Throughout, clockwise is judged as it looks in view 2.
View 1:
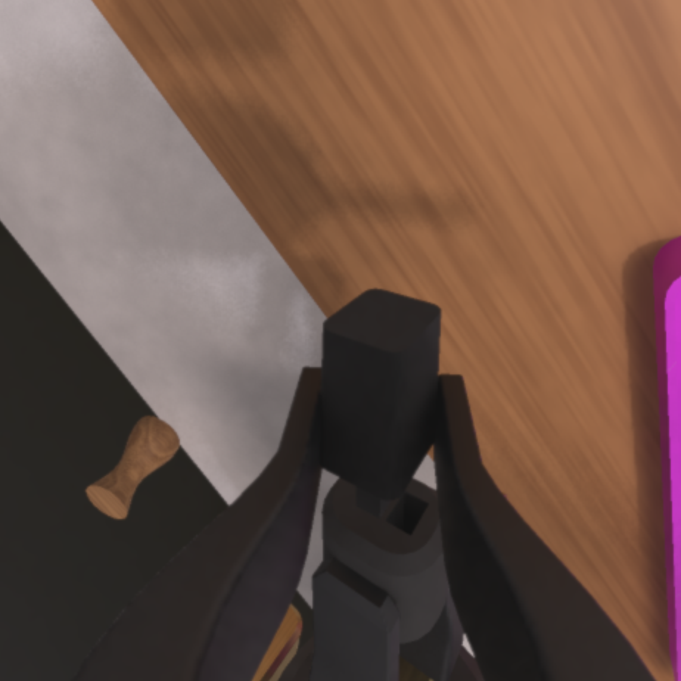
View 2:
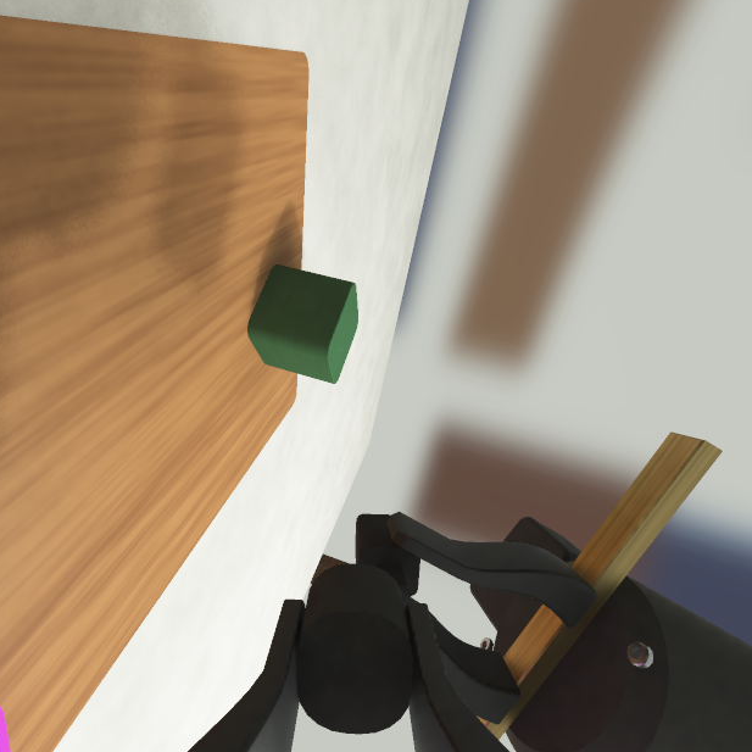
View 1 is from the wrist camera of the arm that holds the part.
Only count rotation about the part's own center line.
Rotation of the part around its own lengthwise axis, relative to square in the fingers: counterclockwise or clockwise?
counterclockwise
